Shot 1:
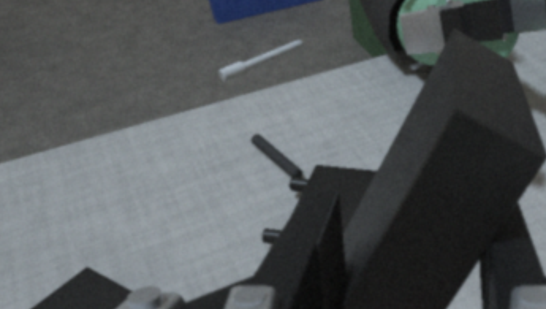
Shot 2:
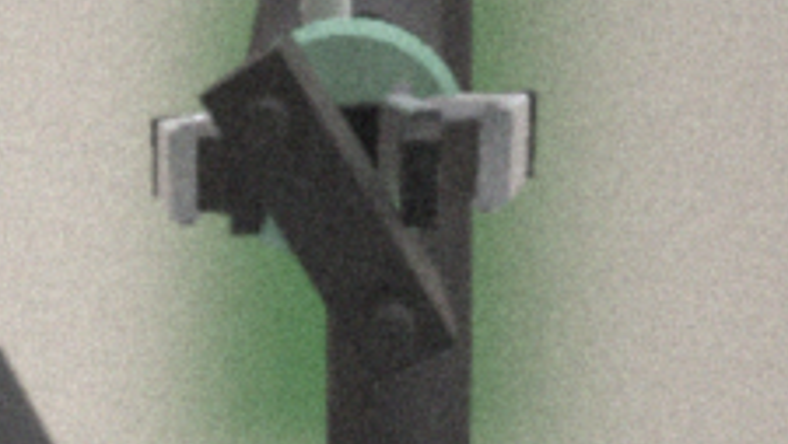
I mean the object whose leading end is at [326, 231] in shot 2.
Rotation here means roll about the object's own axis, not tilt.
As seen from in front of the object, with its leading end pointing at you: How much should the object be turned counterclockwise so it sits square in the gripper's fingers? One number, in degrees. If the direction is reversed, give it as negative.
-29
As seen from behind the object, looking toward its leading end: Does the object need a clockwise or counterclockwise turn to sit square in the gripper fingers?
counterclockwise
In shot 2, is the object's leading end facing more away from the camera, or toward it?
toward
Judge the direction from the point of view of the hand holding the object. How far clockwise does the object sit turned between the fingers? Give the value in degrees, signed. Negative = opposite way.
29
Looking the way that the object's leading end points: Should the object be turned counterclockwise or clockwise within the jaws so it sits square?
counterclockwise
